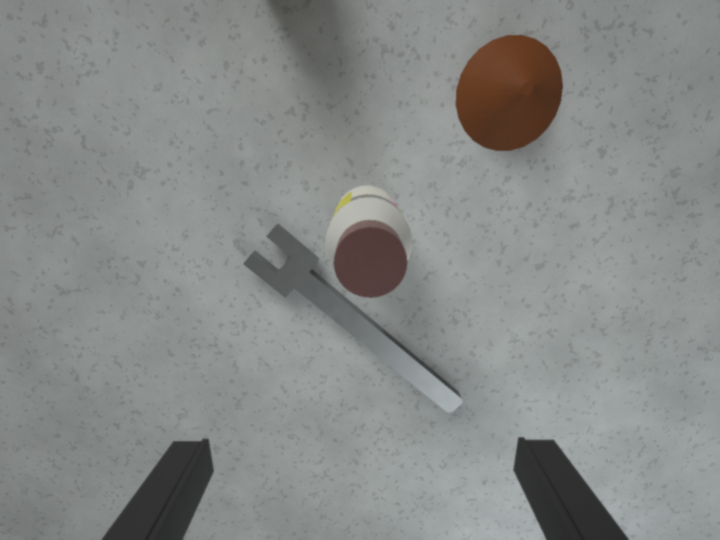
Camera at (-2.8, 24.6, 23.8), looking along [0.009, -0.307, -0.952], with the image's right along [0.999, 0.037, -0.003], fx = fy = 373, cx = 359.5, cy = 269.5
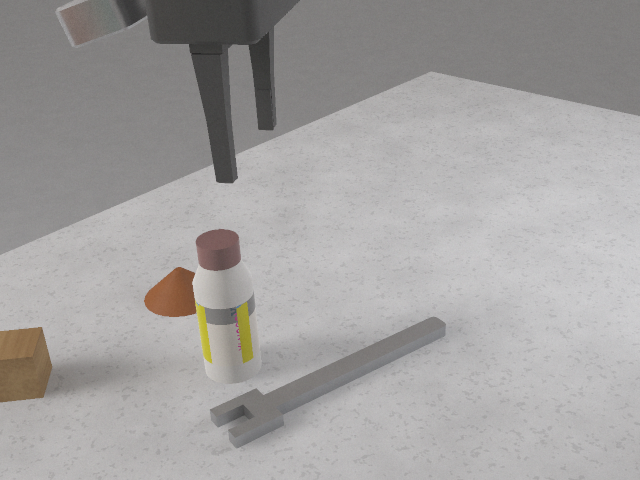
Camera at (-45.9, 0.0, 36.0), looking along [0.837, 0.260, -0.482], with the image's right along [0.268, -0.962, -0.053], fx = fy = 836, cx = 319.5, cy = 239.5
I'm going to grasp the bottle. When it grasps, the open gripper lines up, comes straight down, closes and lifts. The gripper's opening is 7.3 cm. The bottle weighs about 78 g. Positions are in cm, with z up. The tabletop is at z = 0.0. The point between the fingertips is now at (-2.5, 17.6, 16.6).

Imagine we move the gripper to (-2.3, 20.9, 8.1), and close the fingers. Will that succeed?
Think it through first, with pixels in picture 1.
Open fingertips: (284, 241) and (453, 240)
Their height above the table: 8.1 cm
Way in: clear.
The fingers overlap it by 2.1 cm from their tips.
Width at the pads: 3.0 cm
Once gripped, the pads press on it about 25° from head-on.
Weight: about 78 g
Center of mass: (367, 232), 0.4 cm horizontally from the middle of where it's gripped
The pads can hold that.
Answer: Yes.

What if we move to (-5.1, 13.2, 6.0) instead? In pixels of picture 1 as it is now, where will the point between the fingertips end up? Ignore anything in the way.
(310, 367)

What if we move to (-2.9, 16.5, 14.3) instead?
(350, 424)

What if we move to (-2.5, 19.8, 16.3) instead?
(366, 370)

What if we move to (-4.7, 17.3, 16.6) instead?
(271, 460)

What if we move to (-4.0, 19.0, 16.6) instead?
(302, 403)
